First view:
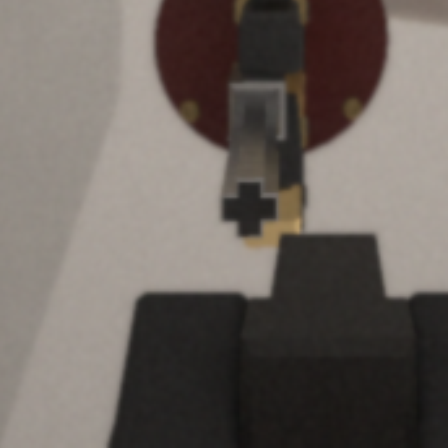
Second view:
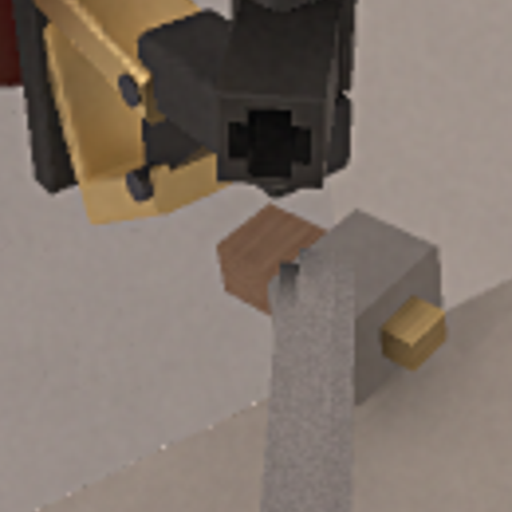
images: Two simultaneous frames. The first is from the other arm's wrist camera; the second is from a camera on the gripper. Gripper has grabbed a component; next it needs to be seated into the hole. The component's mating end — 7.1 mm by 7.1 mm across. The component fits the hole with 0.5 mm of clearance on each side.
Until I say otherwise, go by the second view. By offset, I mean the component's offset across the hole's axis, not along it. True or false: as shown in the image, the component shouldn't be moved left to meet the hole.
False
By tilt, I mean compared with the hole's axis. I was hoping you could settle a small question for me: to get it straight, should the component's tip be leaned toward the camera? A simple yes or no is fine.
No
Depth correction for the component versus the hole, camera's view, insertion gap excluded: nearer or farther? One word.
nearer
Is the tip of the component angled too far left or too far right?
Too far left
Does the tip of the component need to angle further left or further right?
Further right
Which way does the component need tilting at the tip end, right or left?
Right
